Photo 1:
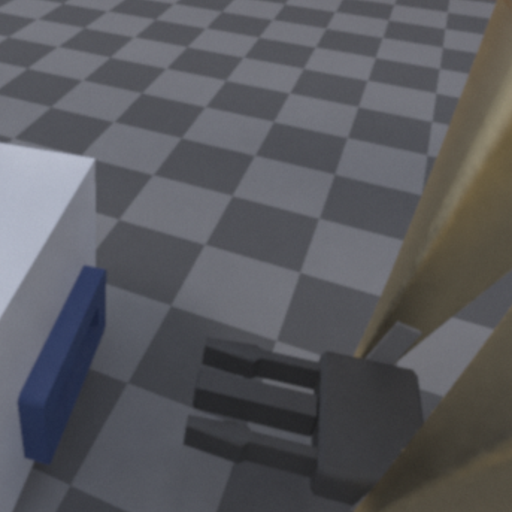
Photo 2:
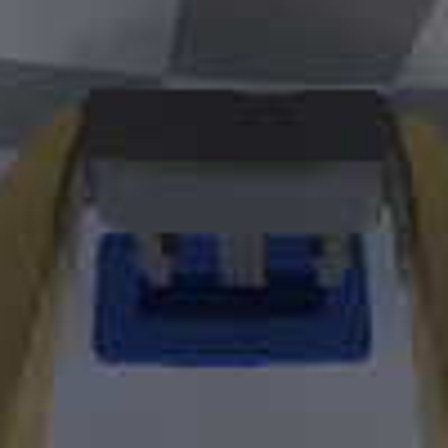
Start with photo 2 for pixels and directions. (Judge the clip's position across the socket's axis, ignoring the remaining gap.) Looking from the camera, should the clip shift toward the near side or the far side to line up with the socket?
Far side
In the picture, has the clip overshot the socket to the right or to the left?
It has overshot to the right.
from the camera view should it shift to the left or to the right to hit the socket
to the left
